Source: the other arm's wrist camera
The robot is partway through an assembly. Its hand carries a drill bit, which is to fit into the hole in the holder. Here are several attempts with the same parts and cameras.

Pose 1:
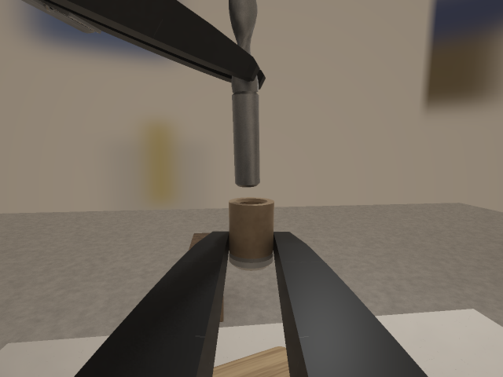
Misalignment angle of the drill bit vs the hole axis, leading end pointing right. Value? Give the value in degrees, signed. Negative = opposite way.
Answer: 2

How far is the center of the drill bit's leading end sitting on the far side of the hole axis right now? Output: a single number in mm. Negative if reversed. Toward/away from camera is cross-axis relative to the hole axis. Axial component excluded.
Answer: 0

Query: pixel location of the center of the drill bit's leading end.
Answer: (247, 185)

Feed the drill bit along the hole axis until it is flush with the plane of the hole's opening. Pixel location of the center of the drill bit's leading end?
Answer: (247, 201)

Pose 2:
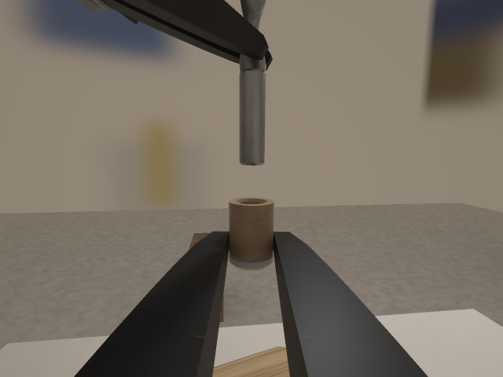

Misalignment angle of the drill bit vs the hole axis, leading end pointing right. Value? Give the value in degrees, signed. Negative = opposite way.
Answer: 0

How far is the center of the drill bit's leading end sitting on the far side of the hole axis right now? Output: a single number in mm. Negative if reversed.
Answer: 0

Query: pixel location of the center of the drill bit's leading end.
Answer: (251, 164)

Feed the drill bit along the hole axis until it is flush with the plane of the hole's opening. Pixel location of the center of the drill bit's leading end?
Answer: (251, 201)

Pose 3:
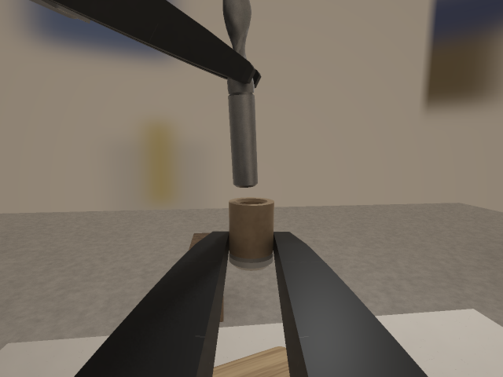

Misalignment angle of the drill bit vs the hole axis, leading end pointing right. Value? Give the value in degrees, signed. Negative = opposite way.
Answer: 3

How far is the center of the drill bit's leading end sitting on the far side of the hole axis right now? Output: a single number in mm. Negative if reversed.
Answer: 1

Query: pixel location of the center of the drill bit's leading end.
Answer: (245, 185)

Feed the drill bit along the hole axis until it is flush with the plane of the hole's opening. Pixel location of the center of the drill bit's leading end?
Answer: (245, 200)

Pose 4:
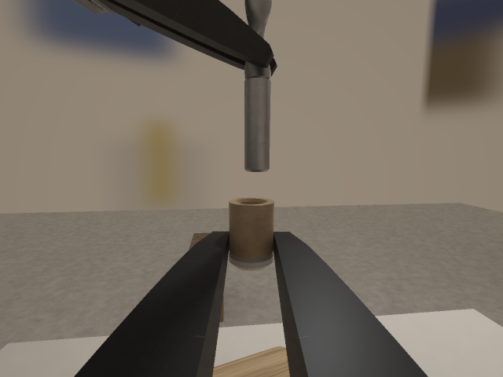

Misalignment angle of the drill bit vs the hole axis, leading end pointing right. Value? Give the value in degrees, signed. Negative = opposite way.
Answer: 0

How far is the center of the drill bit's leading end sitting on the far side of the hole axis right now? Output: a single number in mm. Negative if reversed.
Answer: 0

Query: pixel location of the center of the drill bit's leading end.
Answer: (256, 171)

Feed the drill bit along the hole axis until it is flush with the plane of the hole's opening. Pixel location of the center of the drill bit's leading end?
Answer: (256, 201)

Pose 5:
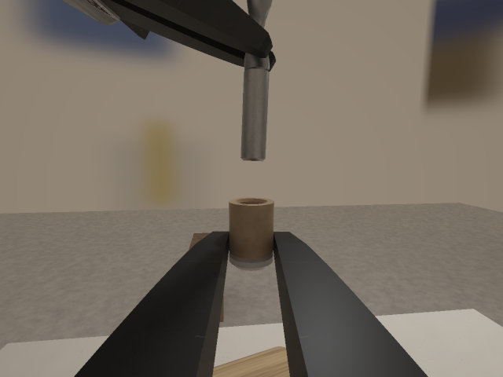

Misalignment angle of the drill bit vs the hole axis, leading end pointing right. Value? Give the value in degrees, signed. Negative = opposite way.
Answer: -2

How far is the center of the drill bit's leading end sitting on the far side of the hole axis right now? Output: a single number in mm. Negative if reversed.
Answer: 2

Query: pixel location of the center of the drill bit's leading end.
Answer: (252, 160)

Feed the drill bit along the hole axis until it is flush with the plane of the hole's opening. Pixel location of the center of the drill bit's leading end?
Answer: (252, 200)

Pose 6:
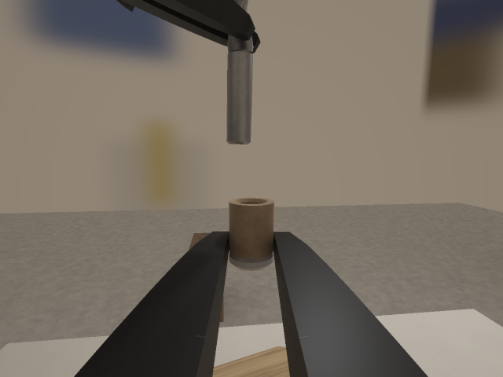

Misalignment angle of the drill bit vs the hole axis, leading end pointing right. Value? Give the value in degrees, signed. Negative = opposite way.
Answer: -1

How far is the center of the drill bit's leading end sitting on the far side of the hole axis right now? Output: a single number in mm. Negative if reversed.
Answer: 5

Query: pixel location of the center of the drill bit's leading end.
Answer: (238, 144)

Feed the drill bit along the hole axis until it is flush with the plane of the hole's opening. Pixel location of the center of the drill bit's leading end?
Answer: (238, 198)

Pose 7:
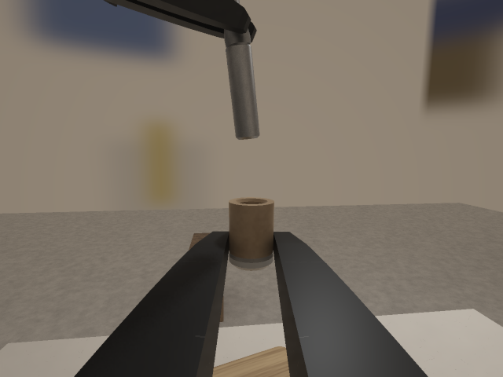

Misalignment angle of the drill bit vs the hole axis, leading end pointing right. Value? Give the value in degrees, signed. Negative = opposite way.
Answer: 6

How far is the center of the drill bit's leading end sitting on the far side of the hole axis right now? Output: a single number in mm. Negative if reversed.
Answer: 6

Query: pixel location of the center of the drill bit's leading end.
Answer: (248, 138)

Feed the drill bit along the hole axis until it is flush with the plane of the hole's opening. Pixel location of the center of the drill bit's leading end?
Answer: (247, 198)

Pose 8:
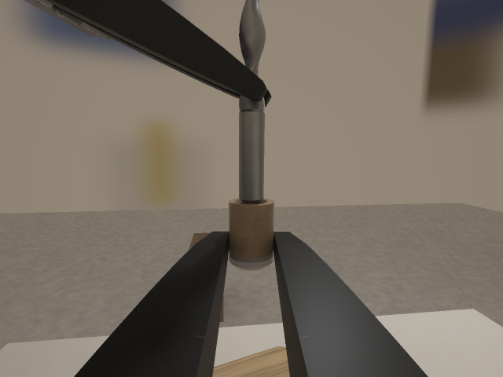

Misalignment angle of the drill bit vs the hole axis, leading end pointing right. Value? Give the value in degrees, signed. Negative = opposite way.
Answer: 0

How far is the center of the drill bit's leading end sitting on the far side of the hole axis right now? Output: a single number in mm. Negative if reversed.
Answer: 0

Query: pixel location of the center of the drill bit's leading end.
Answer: (251, 200)

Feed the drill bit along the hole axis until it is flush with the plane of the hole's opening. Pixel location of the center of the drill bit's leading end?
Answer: (251, 201)
